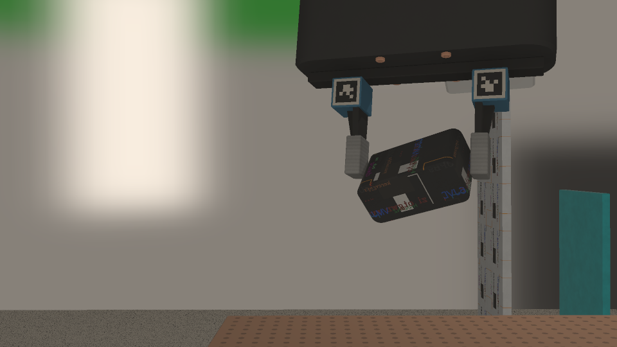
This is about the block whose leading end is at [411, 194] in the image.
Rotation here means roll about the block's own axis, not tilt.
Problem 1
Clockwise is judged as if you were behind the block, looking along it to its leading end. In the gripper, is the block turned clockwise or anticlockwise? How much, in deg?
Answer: clockwise, 19°

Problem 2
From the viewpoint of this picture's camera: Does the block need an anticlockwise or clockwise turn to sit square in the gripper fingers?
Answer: clockwise

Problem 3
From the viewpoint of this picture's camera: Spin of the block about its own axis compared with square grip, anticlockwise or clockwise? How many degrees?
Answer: anticlockwise, 19°

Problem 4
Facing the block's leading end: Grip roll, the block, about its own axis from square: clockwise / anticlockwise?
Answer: anticlockwise
